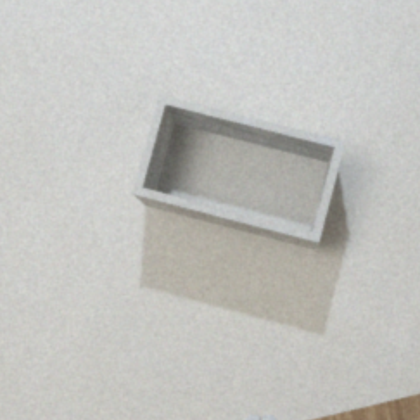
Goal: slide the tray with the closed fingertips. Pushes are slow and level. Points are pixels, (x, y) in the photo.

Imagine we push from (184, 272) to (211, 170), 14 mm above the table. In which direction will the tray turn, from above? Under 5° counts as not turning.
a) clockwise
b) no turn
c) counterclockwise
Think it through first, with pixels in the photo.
In the photo, it goes mostly up.
The center of mass is at (239, 176).
The push's line passes left of the center of mass.
Pushing up, left of the center of mass, turns it clockwise.
Answer: a
